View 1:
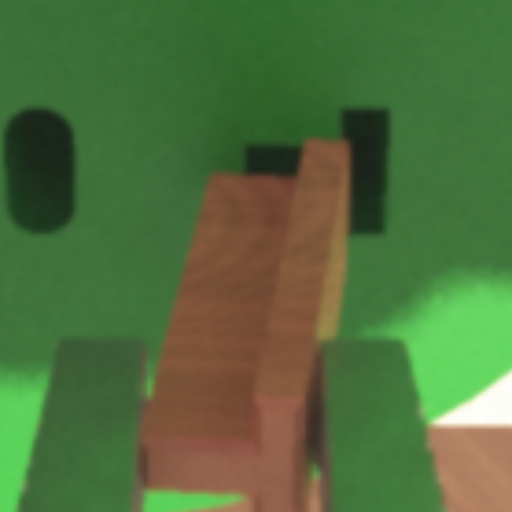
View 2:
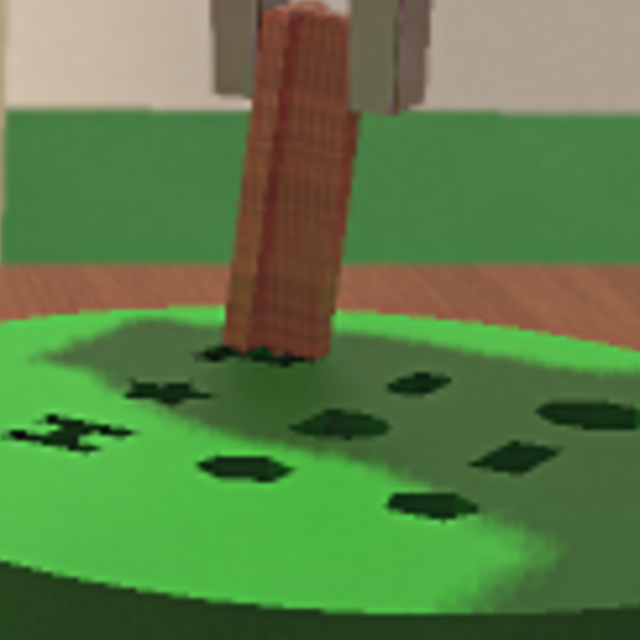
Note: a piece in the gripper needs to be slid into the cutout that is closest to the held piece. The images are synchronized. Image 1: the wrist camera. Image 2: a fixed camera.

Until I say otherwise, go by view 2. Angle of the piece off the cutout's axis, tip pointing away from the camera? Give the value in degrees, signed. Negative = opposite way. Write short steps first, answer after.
If it were straight, the piece would be seen about 76° from end-on
It's seen about 73° from end-on
Its tail end leans 76 - 73 = 3° closer to the camera, so its tip points farther from the camera
=> +3

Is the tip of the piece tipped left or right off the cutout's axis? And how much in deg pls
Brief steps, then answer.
Tip at [281, 351]
30 mm back along its center line: [308, 138]
If it were straight, that would be at [291, 134]
The difference has a component of 17.4 px right
At about 7.5 px/mm, that's 17.4 / 7.5 = 2.3 mm
Its tail end leans asin(2.3 / 30) = 4° that way, so its tip points left
=> left, 4°
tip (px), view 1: [279, 196]
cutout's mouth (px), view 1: [315, 173]
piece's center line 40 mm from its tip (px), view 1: [231, 421]
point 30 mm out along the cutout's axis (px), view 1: [322, 338]
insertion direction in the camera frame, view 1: [0.01, -0.39, 0.92]
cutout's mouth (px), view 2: [253, 355]
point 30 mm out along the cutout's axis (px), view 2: [262, 138]
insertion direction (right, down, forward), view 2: [-0.03, 0.98, 0.18]
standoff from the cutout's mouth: 0.7 mm
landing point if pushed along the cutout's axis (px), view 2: [280, 355]
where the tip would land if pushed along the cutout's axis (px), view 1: [279, 193]

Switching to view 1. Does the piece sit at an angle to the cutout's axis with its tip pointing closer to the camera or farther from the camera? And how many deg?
farther, 1°

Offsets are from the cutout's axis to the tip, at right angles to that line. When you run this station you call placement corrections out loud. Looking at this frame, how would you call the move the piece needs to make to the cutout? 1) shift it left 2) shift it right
2

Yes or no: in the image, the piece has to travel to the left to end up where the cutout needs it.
No
